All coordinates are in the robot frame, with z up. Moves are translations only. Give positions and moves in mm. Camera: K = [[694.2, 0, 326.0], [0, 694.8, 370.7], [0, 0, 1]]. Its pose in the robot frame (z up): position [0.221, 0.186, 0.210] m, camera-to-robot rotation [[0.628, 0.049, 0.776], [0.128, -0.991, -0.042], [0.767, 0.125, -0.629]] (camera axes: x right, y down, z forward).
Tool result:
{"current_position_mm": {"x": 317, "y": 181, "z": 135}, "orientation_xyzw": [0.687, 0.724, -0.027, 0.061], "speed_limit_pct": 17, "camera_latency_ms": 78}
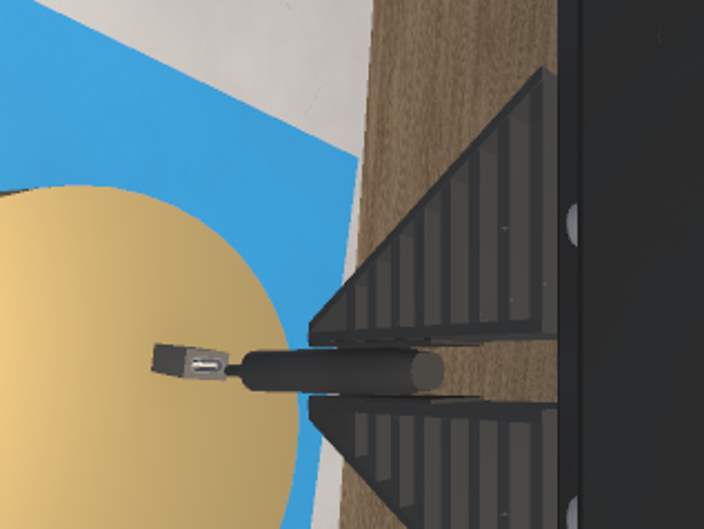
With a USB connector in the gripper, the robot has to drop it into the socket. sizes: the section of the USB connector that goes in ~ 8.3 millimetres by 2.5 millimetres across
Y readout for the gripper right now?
181
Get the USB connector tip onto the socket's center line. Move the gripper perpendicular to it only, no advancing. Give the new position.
{"x": 317, "y": 181, "z": 135}
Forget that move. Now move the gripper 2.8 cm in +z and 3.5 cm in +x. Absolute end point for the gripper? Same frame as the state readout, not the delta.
{"x": 352, "y": 181, "z": 163}
